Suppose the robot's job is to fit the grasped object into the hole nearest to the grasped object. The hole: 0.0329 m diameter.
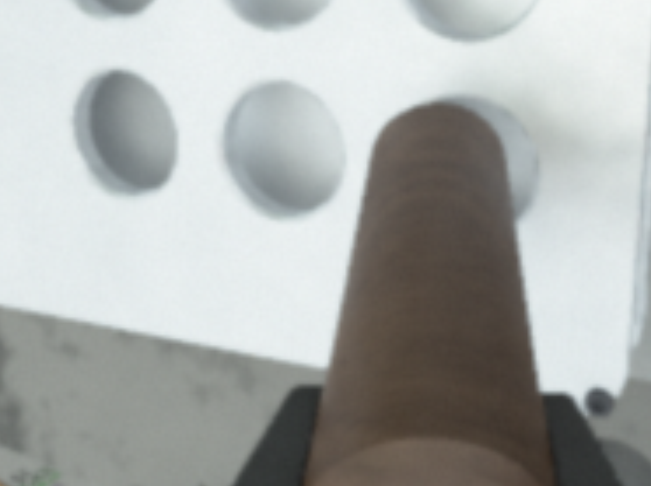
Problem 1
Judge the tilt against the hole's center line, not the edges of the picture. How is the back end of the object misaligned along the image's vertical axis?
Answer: Tilted down
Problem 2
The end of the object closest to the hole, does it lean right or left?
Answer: It leans left.
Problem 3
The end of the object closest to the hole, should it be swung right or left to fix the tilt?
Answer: It should be swung right.
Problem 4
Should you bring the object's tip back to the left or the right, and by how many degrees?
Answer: The right, 19°
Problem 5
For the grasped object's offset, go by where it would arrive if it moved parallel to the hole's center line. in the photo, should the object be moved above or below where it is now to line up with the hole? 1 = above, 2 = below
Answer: 2
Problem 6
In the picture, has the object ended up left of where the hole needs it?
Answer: Yes
